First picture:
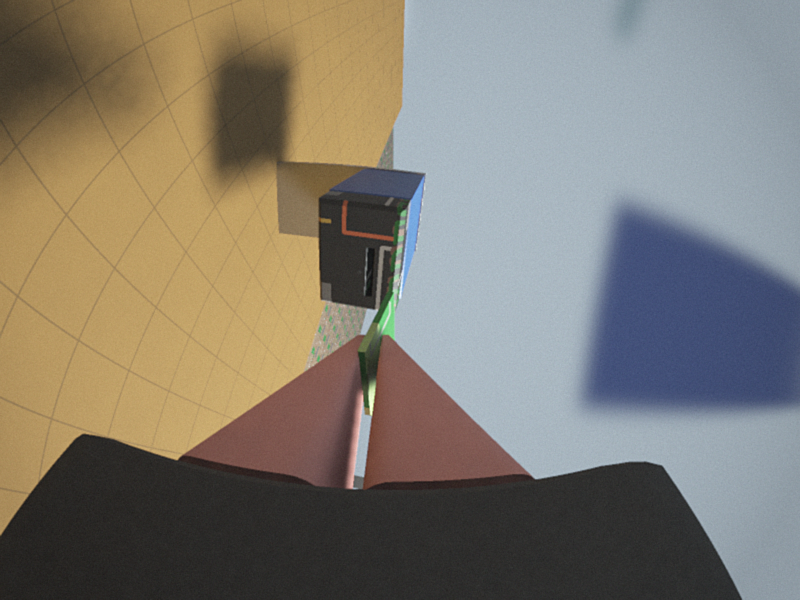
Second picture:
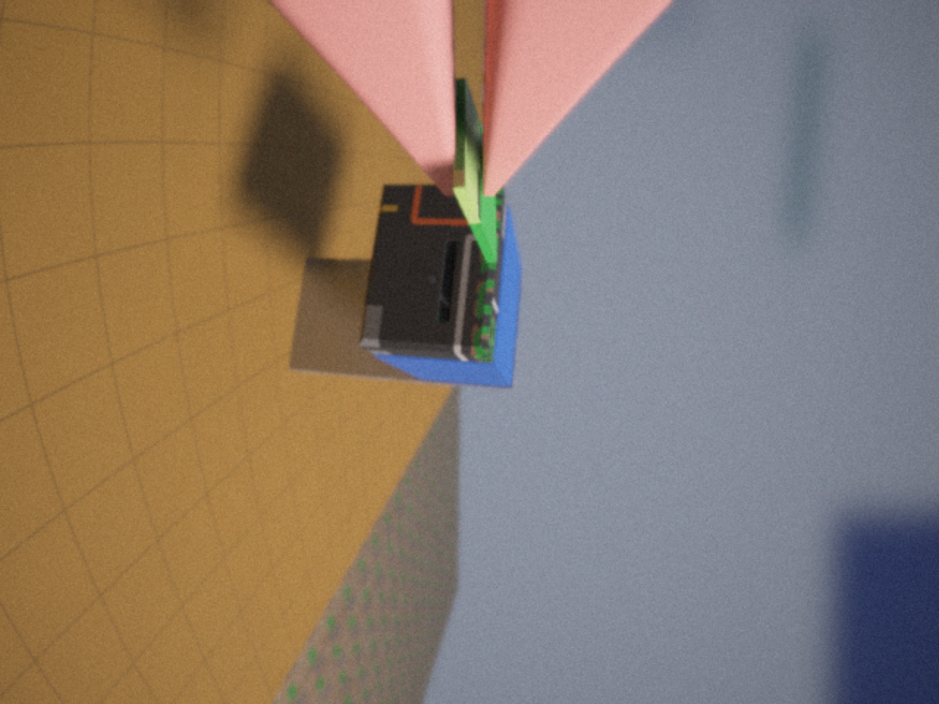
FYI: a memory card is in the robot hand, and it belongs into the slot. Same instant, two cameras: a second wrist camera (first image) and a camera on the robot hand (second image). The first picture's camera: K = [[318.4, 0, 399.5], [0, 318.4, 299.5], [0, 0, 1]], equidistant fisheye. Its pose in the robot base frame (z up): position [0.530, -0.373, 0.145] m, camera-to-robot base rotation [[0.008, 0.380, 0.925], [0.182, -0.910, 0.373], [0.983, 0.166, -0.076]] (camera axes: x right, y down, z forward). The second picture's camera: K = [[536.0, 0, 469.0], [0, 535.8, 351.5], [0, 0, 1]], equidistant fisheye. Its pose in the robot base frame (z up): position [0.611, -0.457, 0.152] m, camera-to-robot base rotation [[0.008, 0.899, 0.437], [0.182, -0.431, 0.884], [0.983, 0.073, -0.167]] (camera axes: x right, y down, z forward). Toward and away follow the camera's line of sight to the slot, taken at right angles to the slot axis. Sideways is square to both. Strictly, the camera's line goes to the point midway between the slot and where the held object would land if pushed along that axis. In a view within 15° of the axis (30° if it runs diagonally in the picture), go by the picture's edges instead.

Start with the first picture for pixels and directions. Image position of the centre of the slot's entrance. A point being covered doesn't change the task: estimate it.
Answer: [369, 273]

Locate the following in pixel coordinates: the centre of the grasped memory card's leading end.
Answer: [391, 322]

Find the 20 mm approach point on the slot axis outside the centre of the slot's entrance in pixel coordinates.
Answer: [358, 295]

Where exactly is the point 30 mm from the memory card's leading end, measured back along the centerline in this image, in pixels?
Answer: [366, 381]

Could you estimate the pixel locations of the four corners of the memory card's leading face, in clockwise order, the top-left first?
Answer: [387, 291], [394, 291], [395, 350], [389, 349]

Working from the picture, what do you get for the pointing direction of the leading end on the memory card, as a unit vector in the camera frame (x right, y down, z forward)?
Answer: [0.20, -0.47, 0.86]

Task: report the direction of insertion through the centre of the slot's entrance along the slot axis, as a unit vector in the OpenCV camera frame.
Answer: [0.15, -0.52, 0.84]

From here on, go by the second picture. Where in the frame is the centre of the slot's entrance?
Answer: [447, 279]

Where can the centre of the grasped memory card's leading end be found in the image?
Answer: [491, 212]

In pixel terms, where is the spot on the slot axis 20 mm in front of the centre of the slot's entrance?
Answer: [432, 257]

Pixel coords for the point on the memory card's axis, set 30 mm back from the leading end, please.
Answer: [462, 135]

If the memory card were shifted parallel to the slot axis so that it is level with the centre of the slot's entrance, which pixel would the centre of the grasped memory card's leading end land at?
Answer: [506, 269]

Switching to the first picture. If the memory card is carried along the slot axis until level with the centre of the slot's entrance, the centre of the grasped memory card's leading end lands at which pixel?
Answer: [407, 271]

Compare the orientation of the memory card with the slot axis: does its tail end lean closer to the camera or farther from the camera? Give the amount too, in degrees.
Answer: Closer, 2 degrees

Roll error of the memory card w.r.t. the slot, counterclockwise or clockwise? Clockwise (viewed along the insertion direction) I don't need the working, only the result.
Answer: Counterclockwise

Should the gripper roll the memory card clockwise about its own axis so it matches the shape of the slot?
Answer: Yes

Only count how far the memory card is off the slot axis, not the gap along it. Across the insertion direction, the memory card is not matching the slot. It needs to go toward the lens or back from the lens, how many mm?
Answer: Back from the lens, 9 mm.

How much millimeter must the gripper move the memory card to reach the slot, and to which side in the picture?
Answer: 15 mm to the left

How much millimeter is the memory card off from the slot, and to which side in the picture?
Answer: 15 mm to the right

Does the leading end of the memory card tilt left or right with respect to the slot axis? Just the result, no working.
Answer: Right

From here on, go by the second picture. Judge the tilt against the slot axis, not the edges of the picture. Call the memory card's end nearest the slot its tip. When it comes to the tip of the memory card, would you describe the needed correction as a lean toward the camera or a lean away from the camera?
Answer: Away

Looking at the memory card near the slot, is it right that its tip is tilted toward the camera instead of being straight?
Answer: Yes
